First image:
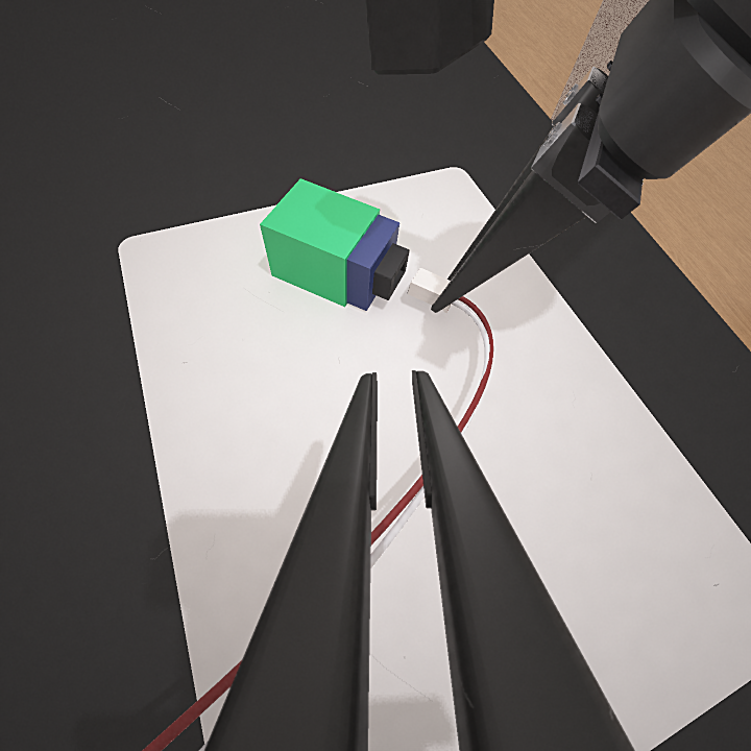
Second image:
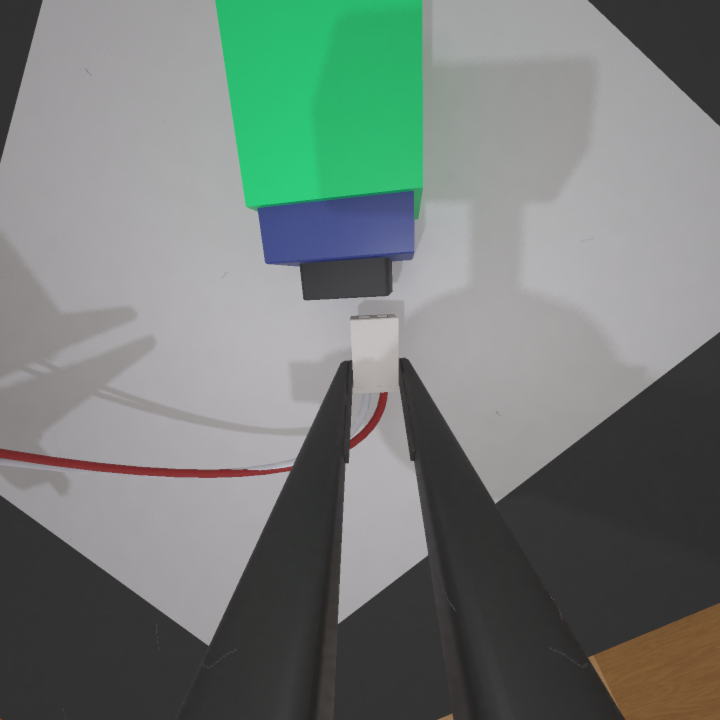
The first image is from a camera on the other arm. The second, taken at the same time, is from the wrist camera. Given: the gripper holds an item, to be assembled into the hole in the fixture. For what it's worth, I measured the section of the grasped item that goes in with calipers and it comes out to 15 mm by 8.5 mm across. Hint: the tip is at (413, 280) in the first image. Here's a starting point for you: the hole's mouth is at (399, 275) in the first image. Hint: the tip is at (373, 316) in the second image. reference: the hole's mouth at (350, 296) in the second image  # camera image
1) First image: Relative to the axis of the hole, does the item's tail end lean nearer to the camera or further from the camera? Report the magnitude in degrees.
0 degrees

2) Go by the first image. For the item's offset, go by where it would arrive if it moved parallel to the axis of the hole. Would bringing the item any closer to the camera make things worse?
No

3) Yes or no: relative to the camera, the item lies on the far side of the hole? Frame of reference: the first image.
Yes

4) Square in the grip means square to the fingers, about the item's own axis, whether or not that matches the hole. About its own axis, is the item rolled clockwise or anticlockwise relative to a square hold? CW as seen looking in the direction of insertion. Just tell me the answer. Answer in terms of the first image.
Clockwise

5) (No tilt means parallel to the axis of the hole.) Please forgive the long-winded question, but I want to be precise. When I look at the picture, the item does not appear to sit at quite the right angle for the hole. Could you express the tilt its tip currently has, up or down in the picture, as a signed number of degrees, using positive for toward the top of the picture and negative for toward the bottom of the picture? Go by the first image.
+2°

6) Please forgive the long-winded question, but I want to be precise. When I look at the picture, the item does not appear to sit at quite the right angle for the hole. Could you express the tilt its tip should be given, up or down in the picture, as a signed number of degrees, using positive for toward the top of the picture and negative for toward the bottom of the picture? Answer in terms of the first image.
-2°

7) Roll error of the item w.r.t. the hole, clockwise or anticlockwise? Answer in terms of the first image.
Clockwise
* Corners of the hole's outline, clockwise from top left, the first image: (405, 260), (403, 271), (392, 290), (394, 279)
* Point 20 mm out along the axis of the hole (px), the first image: (433, 289)
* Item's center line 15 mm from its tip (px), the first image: (438, 291)
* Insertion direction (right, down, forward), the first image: [-0.90, -0.41, 0.14]
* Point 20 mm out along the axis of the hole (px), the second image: (355, 360)
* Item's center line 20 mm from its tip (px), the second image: (375, 374)
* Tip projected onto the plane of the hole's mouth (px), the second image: (372, 294)
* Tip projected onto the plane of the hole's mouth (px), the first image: (401, 275)

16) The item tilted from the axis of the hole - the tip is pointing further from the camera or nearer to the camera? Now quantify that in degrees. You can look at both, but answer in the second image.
Nearer, 1 degree

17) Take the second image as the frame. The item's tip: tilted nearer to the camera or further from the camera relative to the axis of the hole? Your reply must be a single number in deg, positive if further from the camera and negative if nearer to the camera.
-1
